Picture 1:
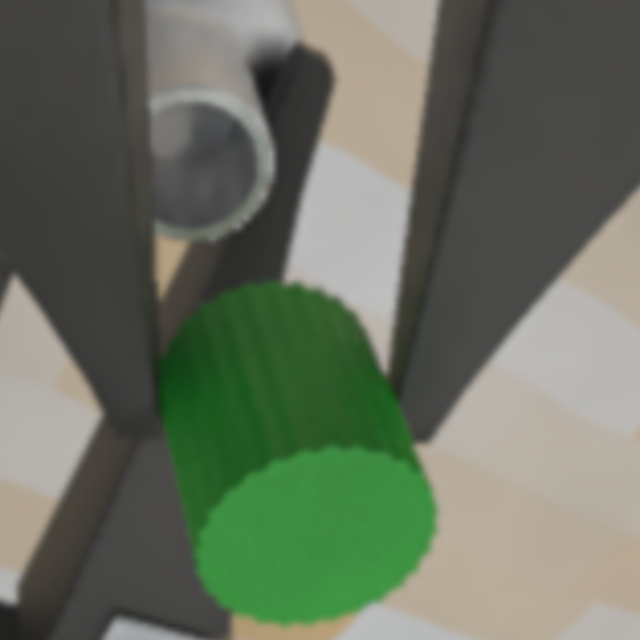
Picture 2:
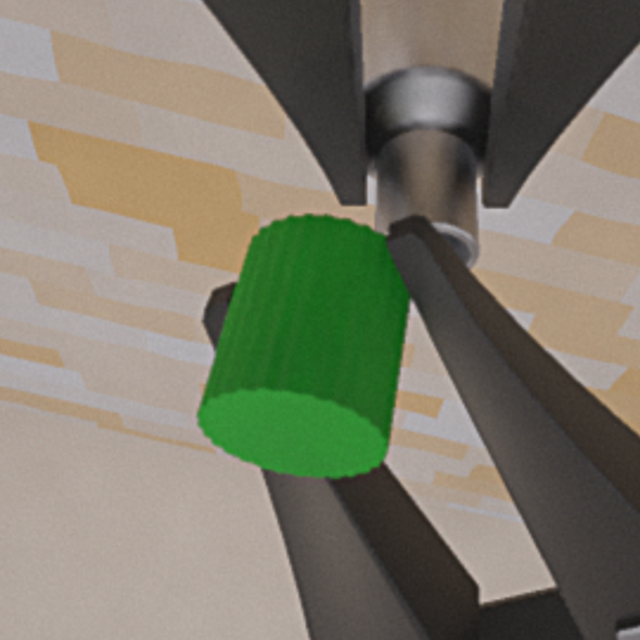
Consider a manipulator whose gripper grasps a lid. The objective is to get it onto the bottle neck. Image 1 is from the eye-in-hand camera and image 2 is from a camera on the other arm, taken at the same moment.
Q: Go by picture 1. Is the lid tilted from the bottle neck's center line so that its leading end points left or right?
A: left
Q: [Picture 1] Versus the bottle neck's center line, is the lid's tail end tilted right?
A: yes
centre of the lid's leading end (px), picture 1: (265, 373)
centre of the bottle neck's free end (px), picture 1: (191, 167)
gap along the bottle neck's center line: 10.9 mm
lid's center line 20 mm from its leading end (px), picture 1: (308, 510)
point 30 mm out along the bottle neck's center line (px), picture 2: (427, 445)
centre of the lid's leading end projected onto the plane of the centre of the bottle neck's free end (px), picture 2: (335, 202)
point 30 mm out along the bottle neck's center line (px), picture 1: (222, 322)
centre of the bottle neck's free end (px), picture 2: (426, 256)
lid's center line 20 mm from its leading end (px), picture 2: (300, 405)
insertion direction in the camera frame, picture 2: [0.00, -0.84, 0.54]
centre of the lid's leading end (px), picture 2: (331, 269)
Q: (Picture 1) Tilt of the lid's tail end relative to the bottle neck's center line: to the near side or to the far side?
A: far side
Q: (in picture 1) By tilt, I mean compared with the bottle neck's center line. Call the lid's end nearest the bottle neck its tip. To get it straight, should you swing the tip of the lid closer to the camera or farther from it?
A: farther
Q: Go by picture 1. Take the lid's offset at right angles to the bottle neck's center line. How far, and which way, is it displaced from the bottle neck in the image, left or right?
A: 2.8 mm right
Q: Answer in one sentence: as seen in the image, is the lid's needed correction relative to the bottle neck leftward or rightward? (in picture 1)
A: Its needed correction is leftward.
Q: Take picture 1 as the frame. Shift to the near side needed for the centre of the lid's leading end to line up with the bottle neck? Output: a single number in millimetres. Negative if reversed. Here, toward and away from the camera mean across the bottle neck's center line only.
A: 17.8
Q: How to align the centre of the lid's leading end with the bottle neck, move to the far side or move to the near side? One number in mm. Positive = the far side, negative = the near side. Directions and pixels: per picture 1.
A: -17.8
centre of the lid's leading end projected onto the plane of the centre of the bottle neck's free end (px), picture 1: (252, 318)
